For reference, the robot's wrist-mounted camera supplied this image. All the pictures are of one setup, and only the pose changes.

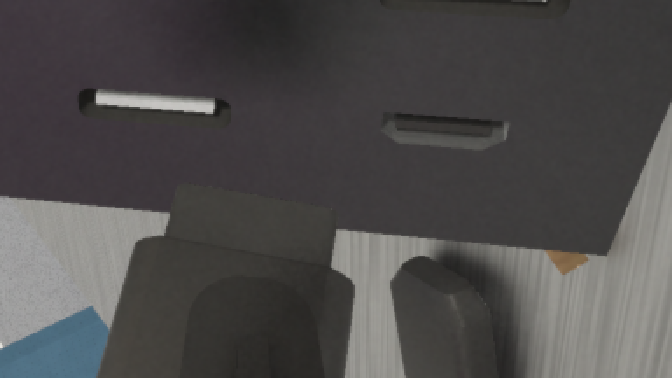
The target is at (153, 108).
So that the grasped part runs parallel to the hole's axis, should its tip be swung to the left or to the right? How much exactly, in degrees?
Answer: 5 degrees left
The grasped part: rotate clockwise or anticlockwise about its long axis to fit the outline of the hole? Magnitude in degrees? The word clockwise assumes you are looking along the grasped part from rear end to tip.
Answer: 1 degree anticlockwise
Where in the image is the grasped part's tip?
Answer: (256, 205)
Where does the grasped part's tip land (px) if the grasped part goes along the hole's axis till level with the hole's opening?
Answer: (263, 126)

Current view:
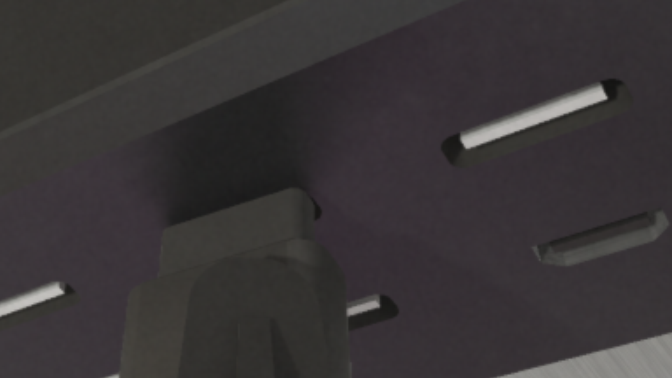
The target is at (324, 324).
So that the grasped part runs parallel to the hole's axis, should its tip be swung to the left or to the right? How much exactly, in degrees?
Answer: 1 degree left
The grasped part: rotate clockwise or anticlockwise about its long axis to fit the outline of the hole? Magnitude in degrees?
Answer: 2 degrees anticlockwise
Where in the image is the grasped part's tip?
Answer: (236, 218)
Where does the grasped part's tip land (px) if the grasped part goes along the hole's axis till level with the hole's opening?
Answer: (236, 212)

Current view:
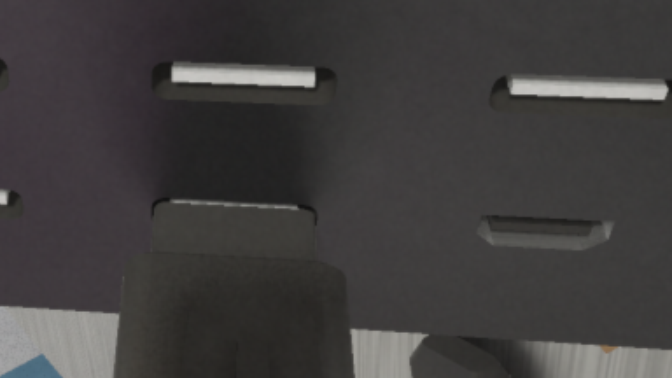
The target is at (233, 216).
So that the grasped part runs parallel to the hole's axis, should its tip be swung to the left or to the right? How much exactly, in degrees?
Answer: 0 degrees
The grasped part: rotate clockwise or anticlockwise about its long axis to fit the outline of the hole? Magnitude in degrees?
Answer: 0 degrees
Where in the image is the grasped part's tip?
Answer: (233, 217)
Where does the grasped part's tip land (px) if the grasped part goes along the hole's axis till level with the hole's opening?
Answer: (233, 216)

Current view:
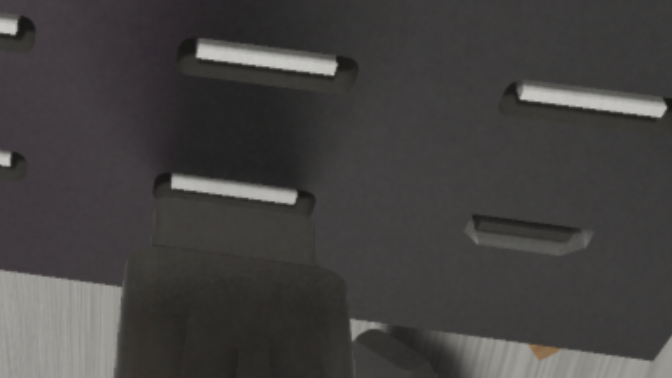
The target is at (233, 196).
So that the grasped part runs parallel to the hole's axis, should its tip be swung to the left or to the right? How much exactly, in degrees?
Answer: 0 degrees
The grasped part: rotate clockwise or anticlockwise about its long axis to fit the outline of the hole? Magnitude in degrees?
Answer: 0 degrees
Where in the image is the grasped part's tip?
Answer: (233, 217)
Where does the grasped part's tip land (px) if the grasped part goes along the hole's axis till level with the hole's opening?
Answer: (233, 196)

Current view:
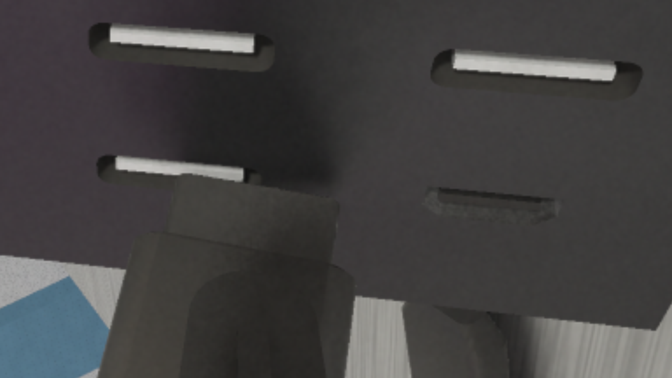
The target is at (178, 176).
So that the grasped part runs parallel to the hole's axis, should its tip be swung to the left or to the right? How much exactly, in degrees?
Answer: 5 degrees left
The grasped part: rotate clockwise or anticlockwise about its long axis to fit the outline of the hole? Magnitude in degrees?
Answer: 0 degrees
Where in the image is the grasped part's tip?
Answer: (256, 195)
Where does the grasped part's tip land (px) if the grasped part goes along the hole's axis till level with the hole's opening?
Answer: (257, 185)

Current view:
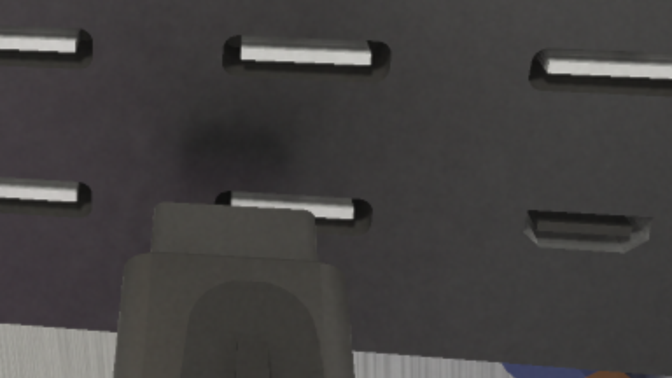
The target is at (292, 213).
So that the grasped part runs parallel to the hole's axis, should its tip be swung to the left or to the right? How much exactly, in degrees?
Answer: 1 degree left
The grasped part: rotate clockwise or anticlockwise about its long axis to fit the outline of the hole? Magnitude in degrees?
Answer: 0 degrees
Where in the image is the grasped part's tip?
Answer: (233, 217)
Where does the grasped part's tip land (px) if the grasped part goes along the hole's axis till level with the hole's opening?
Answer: (233, 184)

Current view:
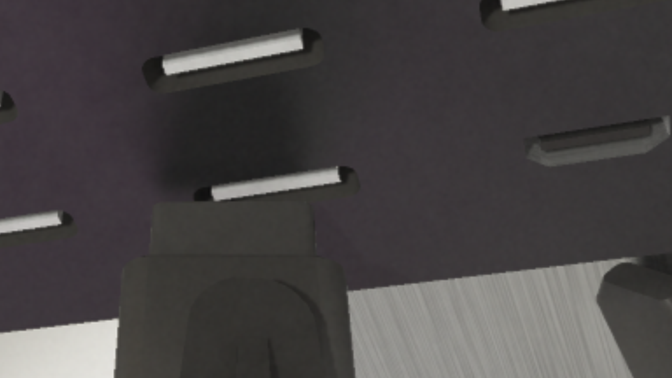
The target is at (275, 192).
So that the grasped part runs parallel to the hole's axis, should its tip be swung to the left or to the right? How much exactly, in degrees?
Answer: 0 degrees
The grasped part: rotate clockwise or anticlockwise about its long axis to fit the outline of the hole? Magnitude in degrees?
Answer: 13 degrees anticlockwise
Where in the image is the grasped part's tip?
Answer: (232, 213)
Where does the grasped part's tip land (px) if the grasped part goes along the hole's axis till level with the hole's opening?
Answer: (232, 197)

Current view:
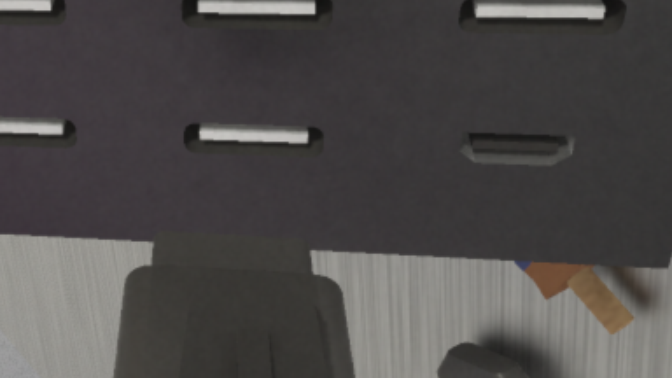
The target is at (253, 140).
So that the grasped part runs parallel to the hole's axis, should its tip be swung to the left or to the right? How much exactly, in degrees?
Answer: 2 degrees right
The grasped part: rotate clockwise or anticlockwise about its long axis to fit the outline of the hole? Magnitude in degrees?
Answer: 2 degrees anticlockwise
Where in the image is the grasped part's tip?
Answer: (230, 249)
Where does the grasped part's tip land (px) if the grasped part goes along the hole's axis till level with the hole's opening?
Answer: (237, 125)
